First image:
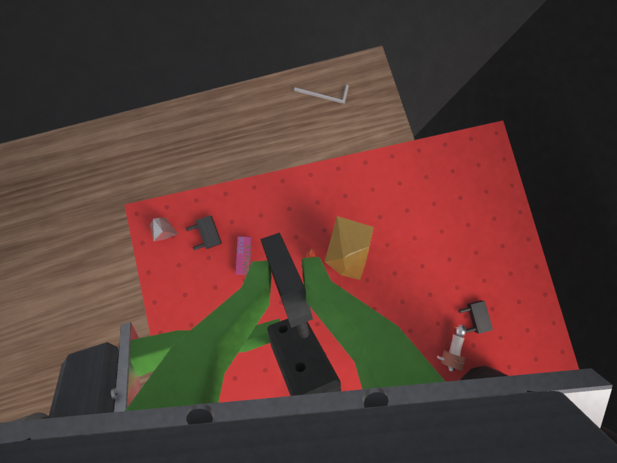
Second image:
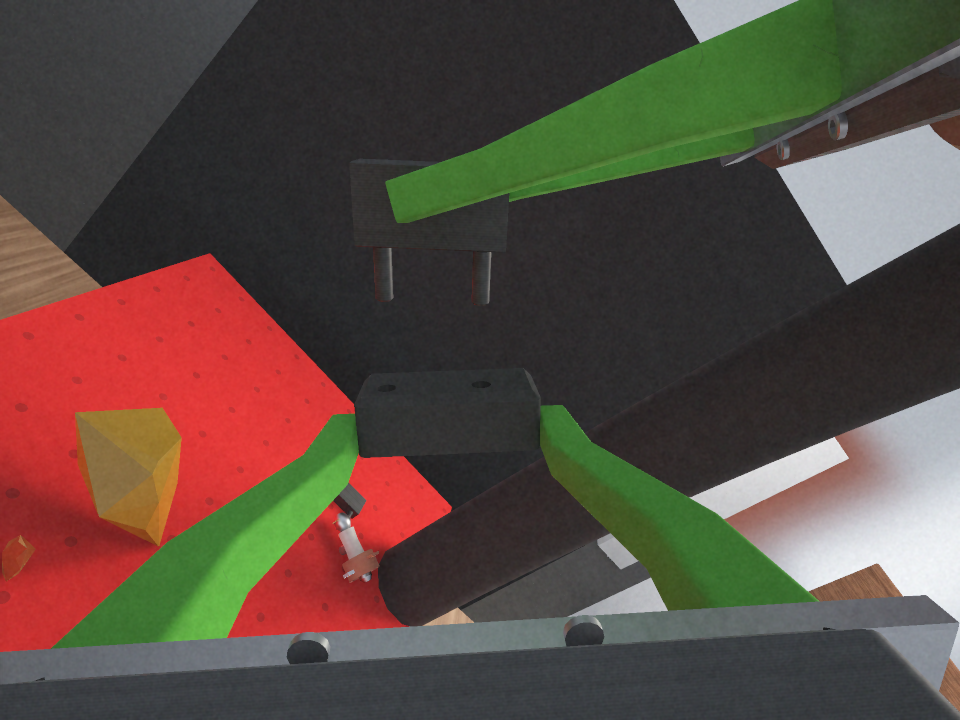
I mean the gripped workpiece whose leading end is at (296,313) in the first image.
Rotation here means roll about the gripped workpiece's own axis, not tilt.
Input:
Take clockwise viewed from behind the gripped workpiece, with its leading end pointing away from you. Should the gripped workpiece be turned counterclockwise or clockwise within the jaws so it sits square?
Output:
clockwise
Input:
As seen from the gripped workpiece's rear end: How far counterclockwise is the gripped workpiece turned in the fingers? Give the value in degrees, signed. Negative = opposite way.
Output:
14
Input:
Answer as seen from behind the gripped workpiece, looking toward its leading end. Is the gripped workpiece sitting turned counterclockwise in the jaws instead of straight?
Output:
yes
